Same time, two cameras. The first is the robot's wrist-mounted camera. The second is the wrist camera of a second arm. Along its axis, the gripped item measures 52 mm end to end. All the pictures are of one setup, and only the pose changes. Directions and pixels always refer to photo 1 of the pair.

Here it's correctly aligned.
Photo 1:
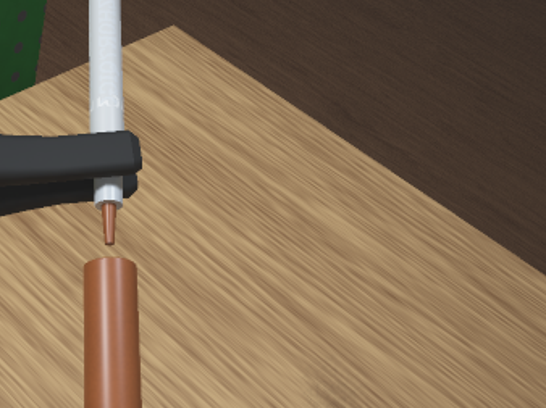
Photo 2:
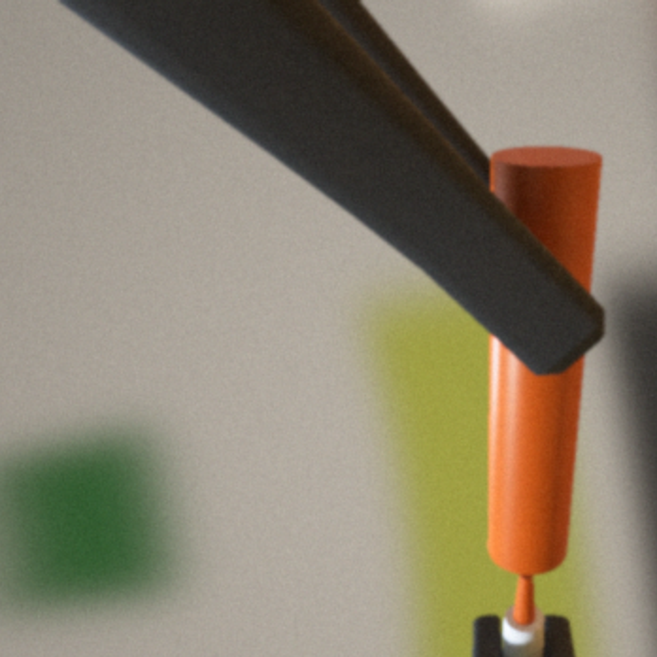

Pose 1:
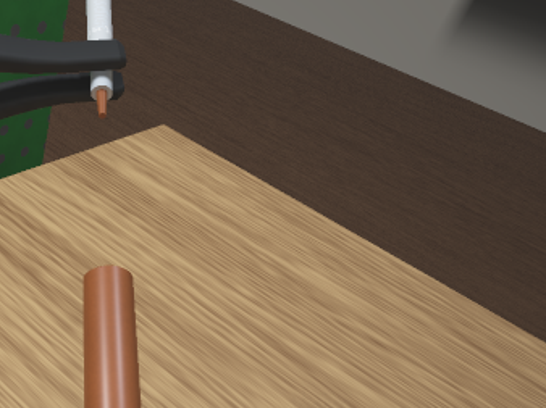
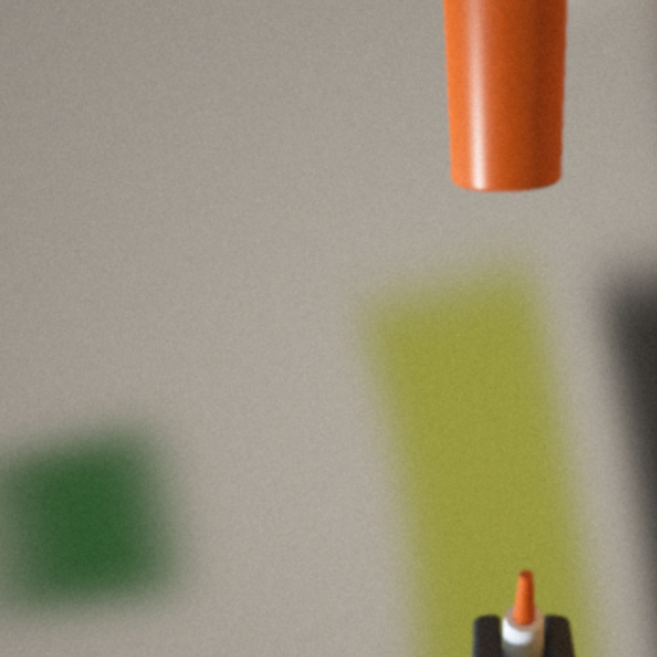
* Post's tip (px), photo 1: (102, 115)
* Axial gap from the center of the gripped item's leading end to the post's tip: 55.1 mm
